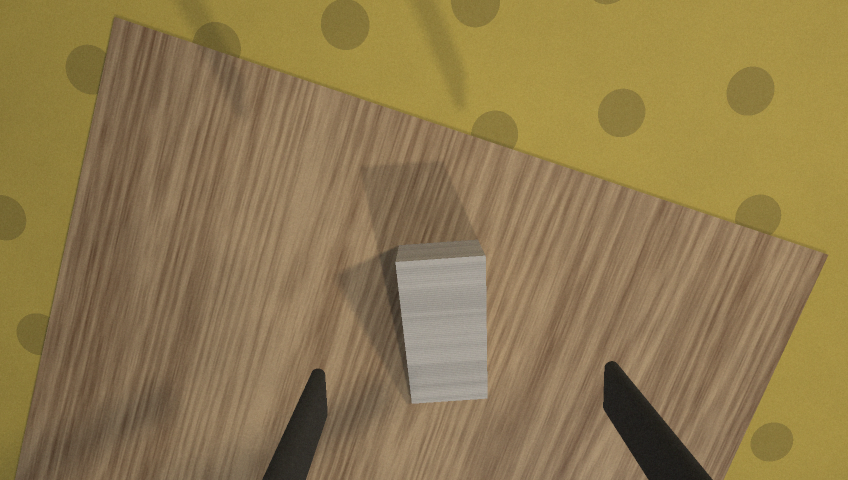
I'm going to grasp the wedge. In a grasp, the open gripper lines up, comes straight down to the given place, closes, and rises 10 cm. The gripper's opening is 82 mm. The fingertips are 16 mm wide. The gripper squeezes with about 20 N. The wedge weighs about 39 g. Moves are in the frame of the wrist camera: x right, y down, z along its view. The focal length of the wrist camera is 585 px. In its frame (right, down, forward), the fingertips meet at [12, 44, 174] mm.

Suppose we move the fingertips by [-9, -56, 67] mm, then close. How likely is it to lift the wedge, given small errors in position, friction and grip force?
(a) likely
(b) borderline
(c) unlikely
c

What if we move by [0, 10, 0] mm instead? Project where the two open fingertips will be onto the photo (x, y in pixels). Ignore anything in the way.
[327, 426] and [602, 419]

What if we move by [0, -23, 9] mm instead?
[331, 312] and [593, 306]
